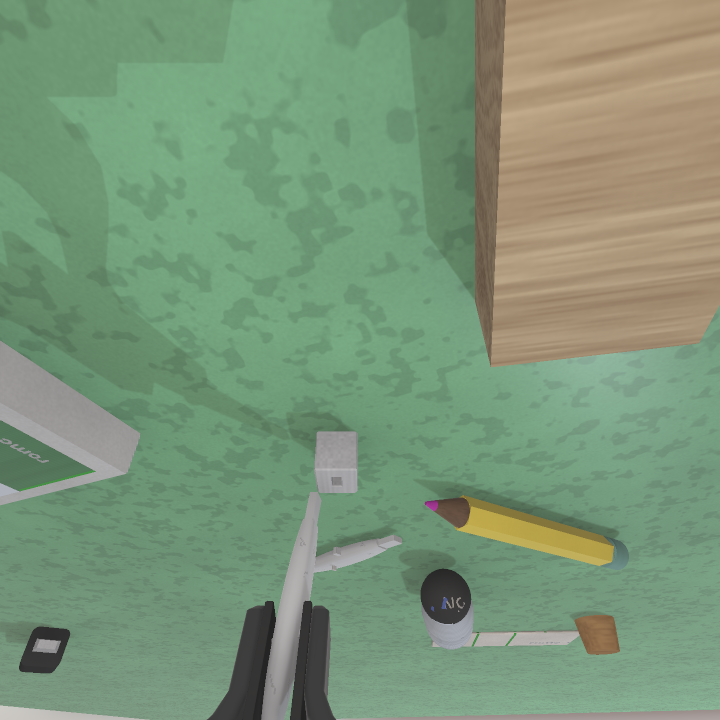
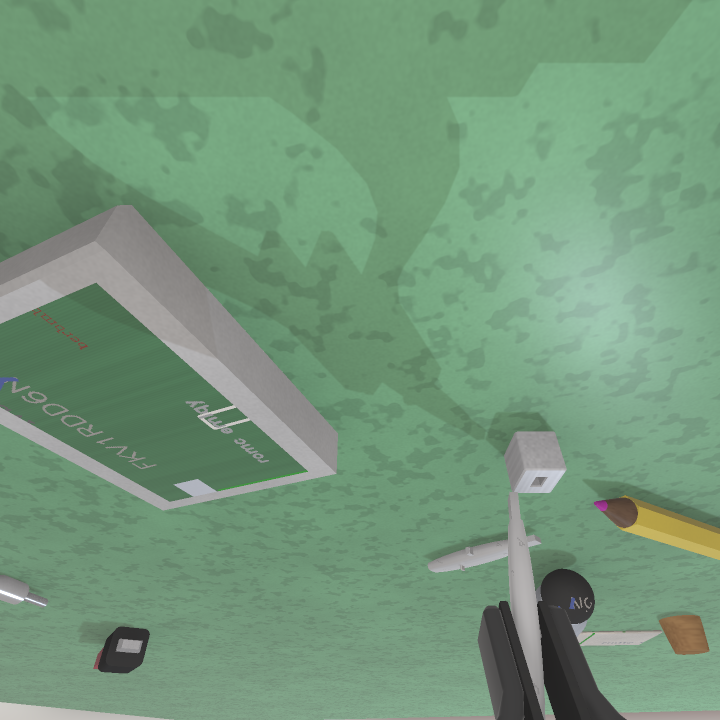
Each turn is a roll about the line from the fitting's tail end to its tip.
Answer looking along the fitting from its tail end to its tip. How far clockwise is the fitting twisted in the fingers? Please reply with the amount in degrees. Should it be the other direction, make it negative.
-8
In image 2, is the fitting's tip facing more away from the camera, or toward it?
away
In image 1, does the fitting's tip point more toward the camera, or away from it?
away
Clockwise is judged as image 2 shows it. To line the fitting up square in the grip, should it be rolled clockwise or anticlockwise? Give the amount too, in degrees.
8° clockwise
